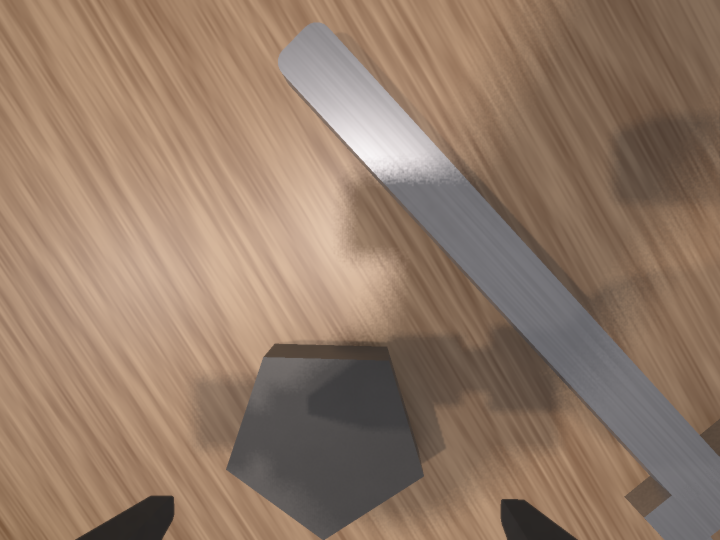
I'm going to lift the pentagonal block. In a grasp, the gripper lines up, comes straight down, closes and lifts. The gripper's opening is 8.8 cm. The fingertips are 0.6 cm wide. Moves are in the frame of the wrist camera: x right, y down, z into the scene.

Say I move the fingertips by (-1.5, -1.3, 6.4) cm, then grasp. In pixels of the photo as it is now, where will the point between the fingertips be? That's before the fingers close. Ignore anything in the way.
(308, 392)

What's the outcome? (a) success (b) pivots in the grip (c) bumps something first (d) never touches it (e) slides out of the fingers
a

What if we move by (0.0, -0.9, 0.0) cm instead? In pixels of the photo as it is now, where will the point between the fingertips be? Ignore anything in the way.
(335, 474)

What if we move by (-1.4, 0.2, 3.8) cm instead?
(301, 455)

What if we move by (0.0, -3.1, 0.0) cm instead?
(335, 391)
